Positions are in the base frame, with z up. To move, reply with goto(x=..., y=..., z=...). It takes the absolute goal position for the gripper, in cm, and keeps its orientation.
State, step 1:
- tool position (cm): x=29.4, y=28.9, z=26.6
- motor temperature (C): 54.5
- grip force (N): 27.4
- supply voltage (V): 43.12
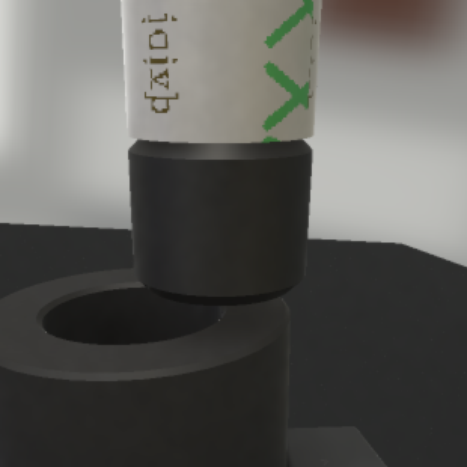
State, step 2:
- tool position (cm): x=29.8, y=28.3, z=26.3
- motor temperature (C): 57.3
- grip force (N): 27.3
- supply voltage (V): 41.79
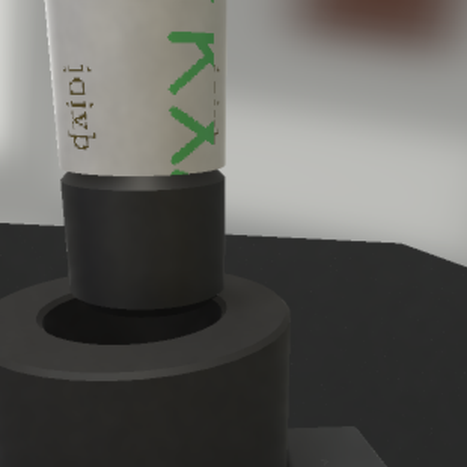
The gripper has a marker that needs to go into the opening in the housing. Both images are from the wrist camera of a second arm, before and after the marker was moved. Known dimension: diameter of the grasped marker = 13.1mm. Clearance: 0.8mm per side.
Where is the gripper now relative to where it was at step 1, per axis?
x=0.4, y=-0.6, z=-0.3
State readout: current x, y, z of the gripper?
x=29.8, y=28.3, z=26.3
